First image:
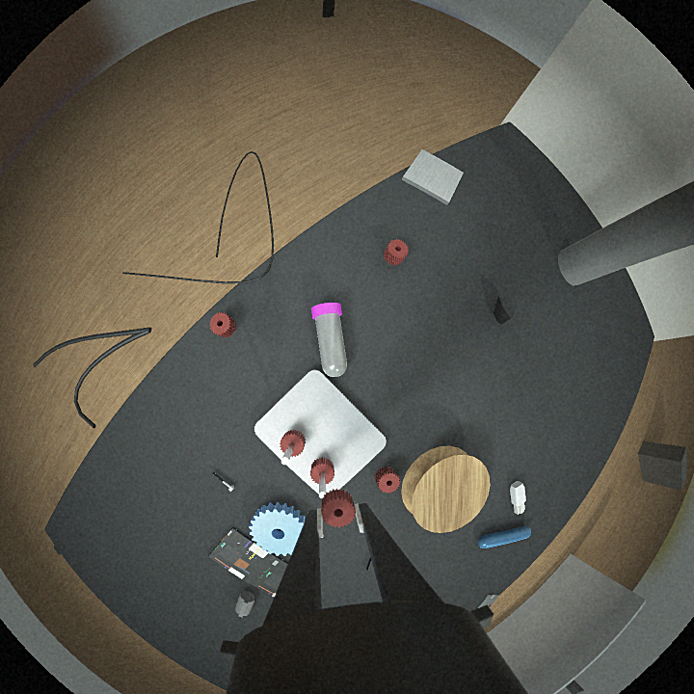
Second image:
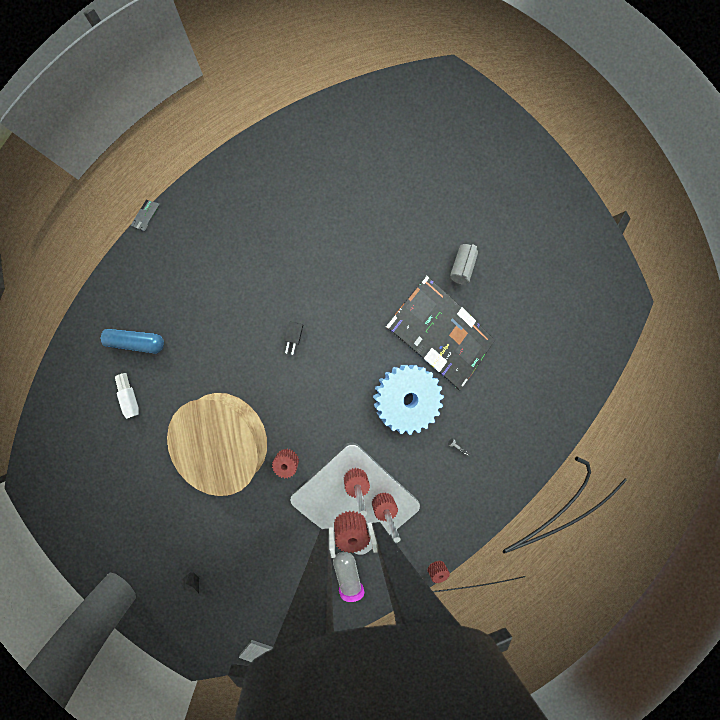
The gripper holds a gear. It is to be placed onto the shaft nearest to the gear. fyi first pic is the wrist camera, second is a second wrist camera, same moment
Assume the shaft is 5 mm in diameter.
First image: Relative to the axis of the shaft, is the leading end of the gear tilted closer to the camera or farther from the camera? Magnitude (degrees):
farther, 5 deg

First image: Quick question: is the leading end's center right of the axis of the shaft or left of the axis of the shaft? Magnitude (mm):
right, 9.3 mm

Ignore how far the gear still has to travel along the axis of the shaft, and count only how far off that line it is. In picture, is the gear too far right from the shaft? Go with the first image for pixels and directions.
Yes
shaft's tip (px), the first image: (322, 495)
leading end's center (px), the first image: (337, 502)
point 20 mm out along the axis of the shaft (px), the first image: (322, 508)
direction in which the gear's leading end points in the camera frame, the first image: [-0.07, 0.17, 0.98]
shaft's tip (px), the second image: (363, 513)
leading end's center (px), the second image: (350, 523)
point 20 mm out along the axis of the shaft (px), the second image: (366, 530)
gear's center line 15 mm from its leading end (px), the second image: (352, 538)
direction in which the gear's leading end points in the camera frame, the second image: [-0.11, -0.13, 0.99]
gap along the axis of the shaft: 11.0 mm
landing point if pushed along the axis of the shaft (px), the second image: (348, 514)
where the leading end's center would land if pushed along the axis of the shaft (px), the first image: (336, 495)
